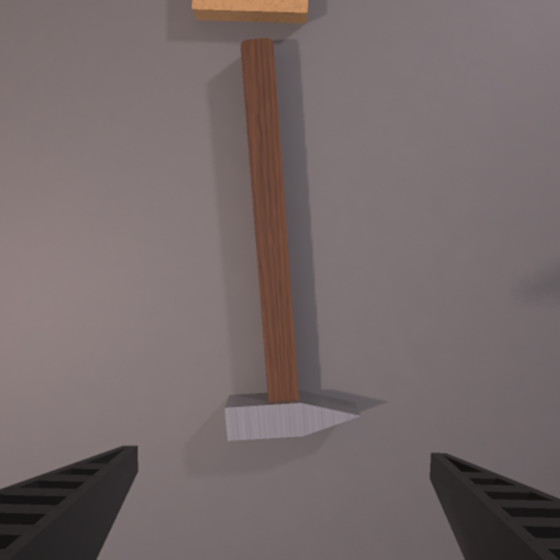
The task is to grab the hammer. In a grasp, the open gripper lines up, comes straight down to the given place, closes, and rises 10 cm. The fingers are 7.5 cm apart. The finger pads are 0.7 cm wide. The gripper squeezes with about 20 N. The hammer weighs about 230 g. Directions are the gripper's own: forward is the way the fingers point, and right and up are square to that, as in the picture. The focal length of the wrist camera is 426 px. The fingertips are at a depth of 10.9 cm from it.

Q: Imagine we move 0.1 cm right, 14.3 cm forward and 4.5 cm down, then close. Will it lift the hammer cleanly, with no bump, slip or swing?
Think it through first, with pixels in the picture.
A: Open fingertips: (223, 406) and (347, 409)
Their height above the table: 1.2 cm
Way in: a finger hits the hammer at (349, 413).
Answer: No
